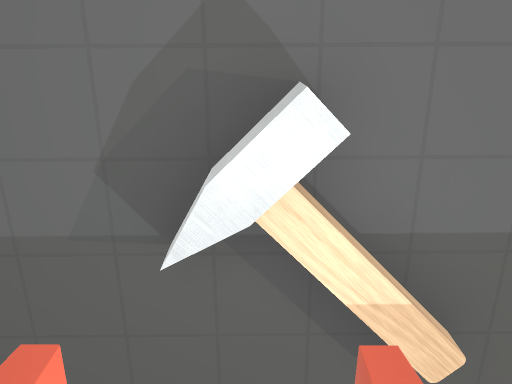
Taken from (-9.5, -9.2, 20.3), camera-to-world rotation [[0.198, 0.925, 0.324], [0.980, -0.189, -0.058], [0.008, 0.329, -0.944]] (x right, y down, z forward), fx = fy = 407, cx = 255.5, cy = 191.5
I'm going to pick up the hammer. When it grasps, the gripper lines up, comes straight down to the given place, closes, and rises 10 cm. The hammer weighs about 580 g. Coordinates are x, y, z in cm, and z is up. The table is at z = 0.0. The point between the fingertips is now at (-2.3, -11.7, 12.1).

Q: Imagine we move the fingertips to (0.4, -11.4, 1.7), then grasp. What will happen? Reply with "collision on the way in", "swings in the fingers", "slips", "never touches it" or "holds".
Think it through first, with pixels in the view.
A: Open fingertips: (177, 260) and (320, 261)
Their height above the table: 1.7 cm
Way in: a finger hits the hammer at (173, 257).
Answer: collision on the way in

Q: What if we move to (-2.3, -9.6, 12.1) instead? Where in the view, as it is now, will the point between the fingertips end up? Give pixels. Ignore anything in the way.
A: (292, 357)

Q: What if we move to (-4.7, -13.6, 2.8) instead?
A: (178, 180)
